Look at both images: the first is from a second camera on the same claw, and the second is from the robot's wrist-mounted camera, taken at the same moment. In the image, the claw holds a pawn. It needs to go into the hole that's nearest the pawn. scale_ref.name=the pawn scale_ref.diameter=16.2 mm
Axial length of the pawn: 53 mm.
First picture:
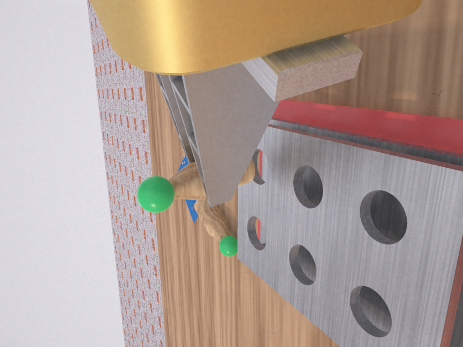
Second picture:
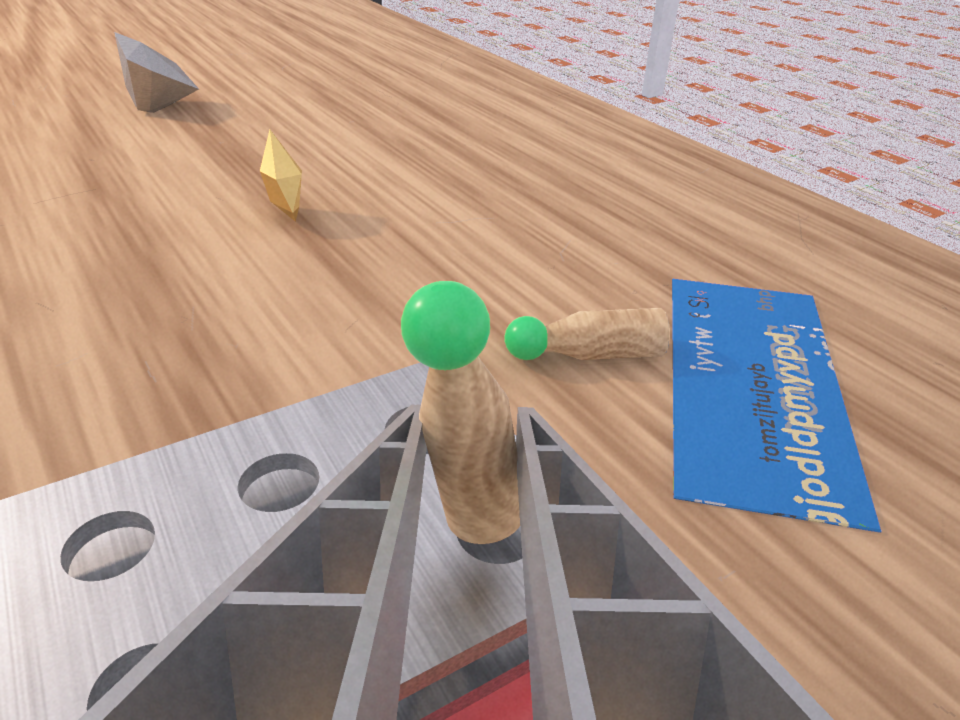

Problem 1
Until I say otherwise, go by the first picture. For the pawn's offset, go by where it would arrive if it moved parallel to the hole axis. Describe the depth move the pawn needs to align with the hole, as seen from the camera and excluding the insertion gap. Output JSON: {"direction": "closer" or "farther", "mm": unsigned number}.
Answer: {"direction": "farther", "mm": 5.8}
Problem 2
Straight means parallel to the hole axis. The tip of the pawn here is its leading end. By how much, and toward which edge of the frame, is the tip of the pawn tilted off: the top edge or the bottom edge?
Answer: 8° toward the top edge
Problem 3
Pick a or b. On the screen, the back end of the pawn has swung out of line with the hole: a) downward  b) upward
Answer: a
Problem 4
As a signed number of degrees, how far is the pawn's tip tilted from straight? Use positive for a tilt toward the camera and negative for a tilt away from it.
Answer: -7°
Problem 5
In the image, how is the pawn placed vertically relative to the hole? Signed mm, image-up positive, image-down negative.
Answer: +1.4 mm
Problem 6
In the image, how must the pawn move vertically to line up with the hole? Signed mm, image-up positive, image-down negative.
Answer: -1.4 mm
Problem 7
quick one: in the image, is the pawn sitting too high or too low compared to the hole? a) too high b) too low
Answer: a
